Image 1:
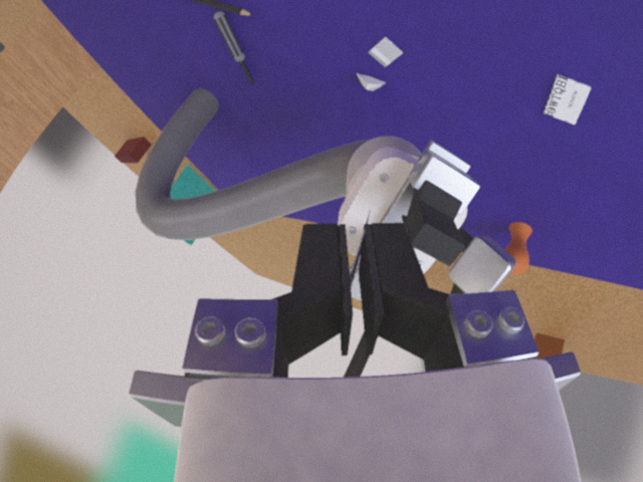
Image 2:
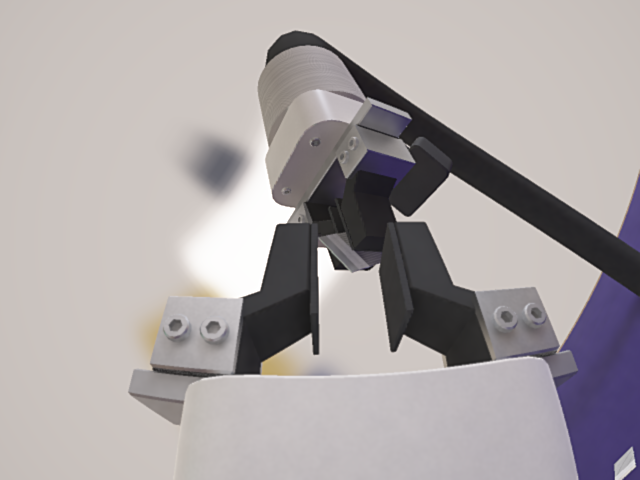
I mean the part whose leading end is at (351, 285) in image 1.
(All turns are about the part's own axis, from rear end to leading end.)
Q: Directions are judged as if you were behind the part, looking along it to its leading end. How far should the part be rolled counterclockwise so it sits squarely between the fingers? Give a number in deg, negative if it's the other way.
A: 18

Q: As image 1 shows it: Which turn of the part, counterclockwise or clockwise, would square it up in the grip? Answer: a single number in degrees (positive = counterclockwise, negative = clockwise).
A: 18

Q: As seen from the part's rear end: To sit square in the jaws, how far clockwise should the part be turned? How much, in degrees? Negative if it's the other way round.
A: -18

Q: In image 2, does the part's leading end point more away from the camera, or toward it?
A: Toward
